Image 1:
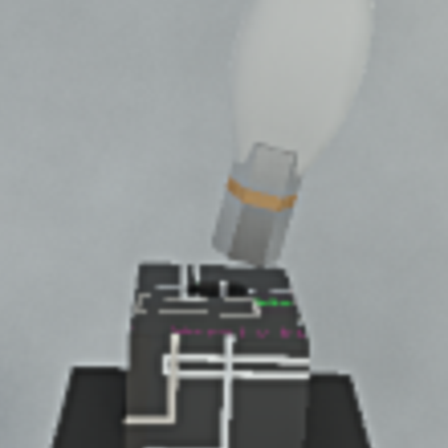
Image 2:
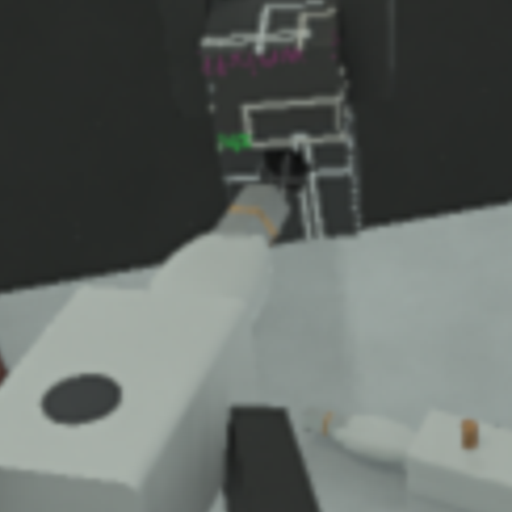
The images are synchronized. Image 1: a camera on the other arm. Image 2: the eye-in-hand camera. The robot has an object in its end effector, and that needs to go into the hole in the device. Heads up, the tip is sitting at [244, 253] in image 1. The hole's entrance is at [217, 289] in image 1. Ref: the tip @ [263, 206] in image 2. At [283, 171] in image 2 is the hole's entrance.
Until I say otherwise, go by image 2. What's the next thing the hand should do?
Swing the object's tail end 12.9° right and 3.9° away from the camera, pivoting on its tip. Shift the object 2.0 mm right and 4.0 mm toward the camera. Then slide it straight in.
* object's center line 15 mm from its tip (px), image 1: [279, 130]
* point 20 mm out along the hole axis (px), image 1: [226, 111]
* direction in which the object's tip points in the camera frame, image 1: [-0.28, 0.92, 0.26]
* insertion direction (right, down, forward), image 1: [-0.07, 0.98, 0.17]
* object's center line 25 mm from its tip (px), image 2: [203, 299]
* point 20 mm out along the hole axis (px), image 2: [271, 256]
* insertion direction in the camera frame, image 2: [0.10, -0.58, 0.81]
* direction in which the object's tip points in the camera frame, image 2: [0.31, -0.48, 0.82]
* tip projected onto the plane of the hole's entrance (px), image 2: [265, 192]
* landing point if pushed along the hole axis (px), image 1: [242, 282]
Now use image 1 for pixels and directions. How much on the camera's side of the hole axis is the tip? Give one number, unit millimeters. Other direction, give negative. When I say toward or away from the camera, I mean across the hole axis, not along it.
-3.5
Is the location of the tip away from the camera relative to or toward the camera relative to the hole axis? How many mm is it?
3.5 mm away
